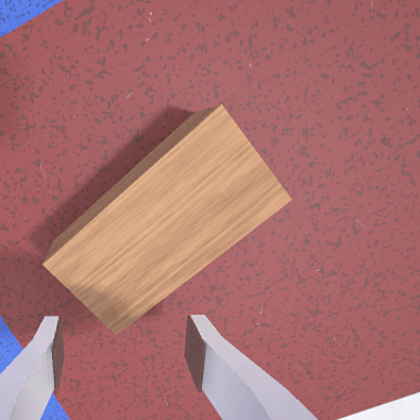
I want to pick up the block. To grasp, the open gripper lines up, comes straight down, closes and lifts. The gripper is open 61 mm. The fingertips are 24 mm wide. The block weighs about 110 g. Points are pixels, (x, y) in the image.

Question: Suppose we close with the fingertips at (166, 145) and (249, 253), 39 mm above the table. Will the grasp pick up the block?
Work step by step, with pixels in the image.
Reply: Way in: clear.
Between the pads: nothing. They close 3 mm short of it.
Answer: No
